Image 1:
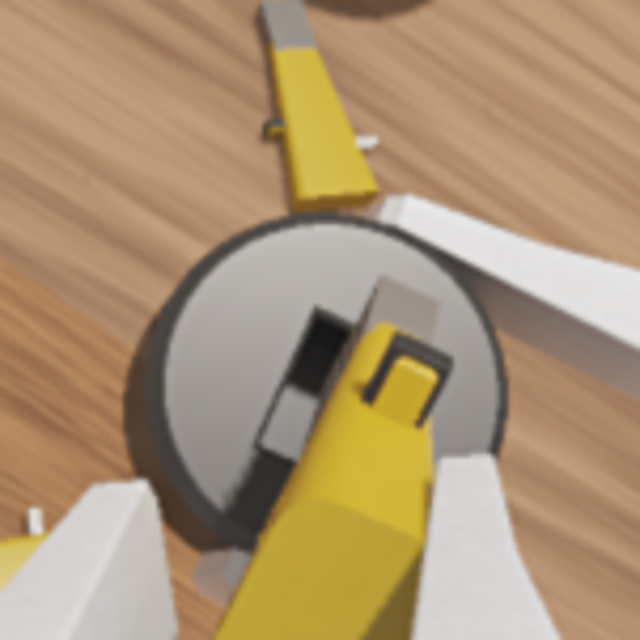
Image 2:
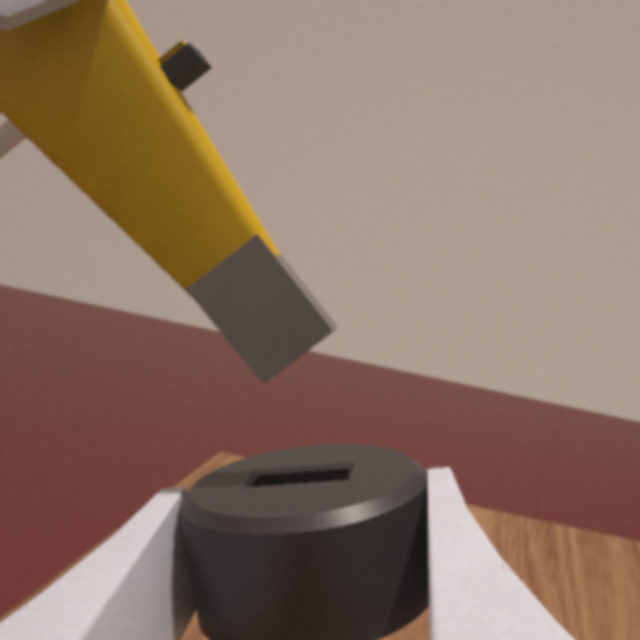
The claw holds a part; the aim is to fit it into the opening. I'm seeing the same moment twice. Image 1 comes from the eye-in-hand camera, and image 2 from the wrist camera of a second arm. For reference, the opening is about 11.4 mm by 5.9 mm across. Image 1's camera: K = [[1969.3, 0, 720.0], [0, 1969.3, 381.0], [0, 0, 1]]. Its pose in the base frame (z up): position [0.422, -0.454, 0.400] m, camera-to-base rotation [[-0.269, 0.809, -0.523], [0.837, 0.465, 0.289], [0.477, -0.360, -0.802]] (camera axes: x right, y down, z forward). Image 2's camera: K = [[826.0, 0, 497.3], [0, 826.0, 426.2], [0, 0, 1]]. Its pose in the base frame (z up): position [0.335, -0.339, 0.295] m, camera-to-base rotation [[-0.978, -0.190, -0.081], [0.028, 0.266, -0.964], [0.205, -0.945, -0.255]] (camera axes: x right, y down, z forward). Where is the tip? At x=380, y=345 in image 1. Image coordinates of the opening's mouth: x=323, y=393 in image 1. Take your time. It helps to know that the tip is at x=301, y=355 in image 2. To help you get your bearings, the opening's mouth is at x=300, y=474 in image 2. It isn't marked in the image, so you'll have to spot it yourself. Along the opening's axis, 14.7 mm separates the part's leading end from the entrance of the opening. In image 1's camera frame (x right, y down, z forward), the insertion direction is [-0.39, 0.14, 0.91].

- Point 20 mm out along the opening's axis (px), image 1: x=383, y=354
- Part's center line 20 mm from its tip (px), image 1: x=353, y=446
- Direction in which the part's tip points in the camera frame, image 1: [-0.07, -0.34, 0.94]
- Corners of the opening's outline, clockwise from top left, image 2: x=257, y=470, x=349, y=463, x=345, y=478, x=247, y=486
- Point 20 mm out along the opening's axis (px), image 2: x=280, y=310
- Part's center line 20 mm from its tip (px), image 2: x=188, y=213
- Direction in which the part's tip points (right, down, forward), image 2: [0.59, 0.78, 0.18]
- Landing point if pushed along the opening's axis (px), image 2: x=315, y=474
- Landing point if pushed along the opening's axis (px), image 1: x=337, y=374

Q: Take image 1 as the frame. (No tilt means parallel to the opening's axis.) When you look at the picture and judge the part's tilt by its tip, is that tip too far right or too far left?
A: The tip is too far right.

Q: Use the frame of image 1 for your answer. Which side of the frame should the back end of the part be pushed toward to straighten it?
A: Right

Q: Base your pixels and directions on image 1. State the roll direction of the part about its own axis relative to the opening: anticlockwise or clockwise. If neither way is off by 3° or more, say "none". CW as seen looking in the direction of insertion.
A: none

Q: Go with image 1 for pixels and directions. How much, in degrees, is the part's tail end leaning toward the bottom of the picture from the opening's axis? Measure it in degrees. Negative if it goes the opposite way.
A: 29

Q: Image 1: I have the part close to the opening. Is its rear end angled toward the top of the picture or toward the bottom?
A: Bottom

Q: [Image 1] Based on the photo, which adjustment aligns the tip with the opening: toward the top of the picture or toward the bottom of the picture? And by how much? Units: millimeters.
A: 1.6 mm down

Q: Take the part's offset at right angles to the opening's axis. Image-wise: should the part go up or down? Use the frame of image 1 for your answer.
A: Down

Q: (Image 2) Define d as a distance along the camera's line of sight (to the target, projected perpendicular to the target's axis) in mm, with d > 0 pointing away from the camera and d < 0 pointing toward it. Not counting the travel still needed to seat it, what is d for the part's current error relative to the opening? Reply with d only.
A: -0.7
